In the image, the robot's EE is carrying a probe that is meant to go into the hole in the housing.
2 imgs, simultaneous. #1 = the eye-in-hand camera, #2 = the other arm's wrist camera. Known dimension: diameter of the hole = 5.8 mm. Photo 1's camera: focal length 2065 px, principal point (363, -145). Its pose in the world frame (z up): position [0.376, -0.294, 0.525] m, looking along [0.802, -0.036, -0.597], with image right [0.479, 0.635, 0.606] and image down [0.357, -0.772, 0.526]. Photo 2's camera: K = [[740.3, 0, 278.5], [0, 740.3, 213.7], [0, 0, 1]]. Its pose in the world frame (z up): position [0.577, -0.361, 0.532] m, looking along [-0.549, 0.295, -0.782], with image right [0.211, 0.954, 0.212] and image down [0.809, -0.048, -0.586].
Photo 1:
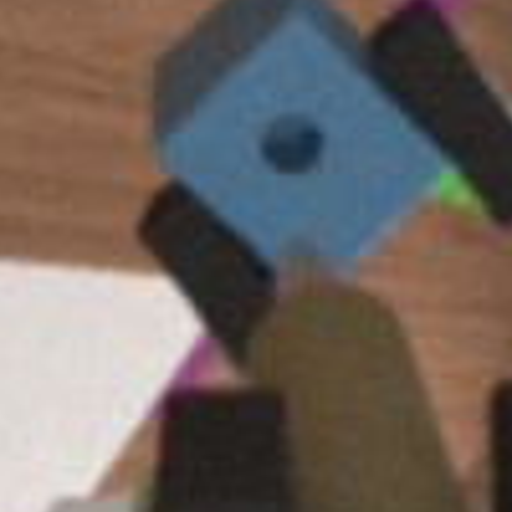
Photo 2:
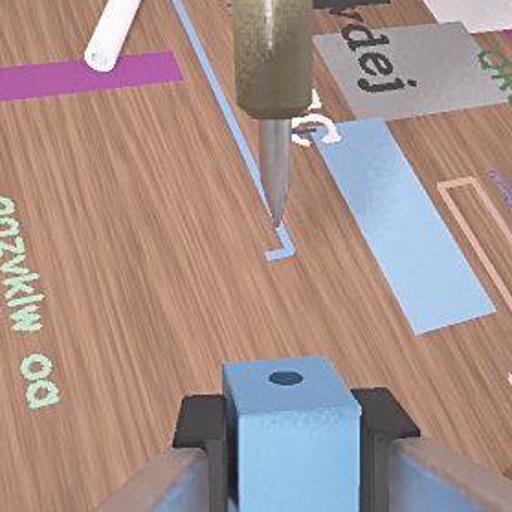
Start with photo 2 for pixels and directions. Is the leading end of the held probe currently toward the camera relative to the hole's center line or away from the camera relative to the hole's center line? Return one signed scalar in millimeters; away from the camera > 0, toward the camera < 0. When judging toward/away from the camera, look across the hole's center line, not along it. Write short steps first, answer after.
Photo 2: leading end at (277, 226), hole at (285, 378)
Photo 1: leading end at (296, 240), hole at (291, 144)
Let g be the gap along the axis, d the offset away from photo 2's camera, and s the offset to the right in photo 2
s ≈ -1.6 mm
In photo 2 it looks 23.2 mm out along the axis: 0.92 g + 0.39 d = 23.2
In photo 1 it looks 7.3 mm out along the axis: 0.28 g - 0.91 d - 0.31 s = 7.3
Solving: g = 25.1 mm, d = 0.2 mm
Answer: 0.2
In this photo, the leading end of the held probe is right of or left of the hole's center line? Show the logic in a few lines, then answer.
Leading end at (277, 226), hole at (285, 378)
Gap along the axis ≈ 25.2 mm
Pushed straight in, it lands at (276, 377)
Its miss has a component of 9.7 px left
Scale that way ≈ 6.13 px/mm
Offset = 9.7 / 6.13 = 1.6 mm
Answer: left
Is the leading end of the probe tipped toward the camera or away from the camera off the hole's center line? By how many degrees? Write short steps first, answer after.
If it were straight, the probe would be seen about 79° from end-on
It's seen about 72° from end-on
Its tail end leans 79 - 72 = 7° toward the camera, so its leading end points away from the camera
Answer: 7° away
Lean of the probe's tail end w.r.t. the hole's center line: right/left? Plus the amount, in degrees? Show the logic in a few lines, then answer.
Leading end at (277, 226)
30 mm back along its center line: (272, 30)
If it were straight, that would be at (278, 30)
The difference has a component of 5.0 px left
At about 6.79 px/mm, that's 5.0 / 6.79 = 0.7 mm
Its tail end leans asin(0.7 / 30) = 1° that way, so its leading end points right
Answer: 1° left
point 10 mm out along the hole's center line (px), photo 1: (299, 175)
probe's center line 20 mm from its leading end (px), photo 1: (329, 361)
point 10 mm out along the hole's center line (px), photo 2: (286, 319)
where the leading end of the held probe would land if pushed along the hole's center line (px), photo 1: (276, 153)
